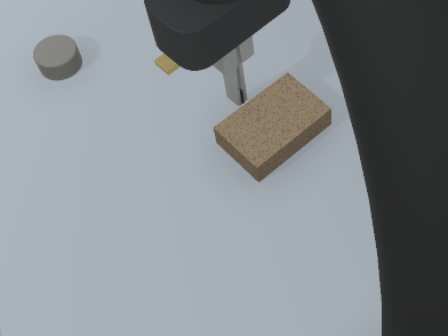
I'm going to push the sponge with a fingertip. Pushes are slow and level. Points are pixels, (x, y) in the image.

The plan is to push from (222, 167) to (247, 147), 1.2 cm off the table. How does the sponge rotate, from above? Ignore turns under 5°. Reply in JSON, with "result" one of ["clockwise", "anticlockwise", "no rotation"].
{"result": "no rotation"}
